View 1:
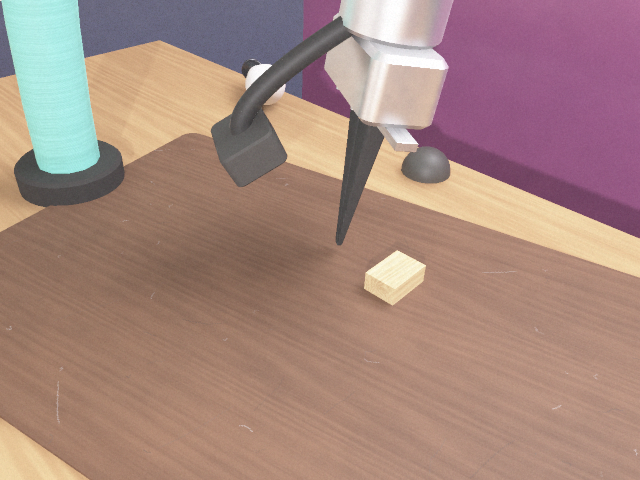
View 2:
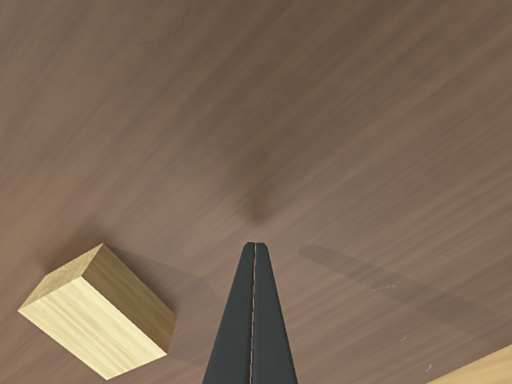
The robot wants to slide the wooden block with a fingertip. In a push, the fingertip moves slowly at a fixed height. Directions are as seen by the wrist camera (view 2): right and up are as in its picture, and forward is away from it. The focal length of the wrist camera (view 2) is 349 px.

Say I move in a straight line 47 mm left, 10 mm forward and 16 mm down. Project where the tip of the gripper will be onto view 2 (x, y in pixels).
(103, 294)

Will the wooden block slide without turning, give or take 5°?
No.

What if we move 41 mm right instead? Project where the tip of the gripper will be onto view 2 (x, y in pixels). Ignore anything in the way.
(402, 246)
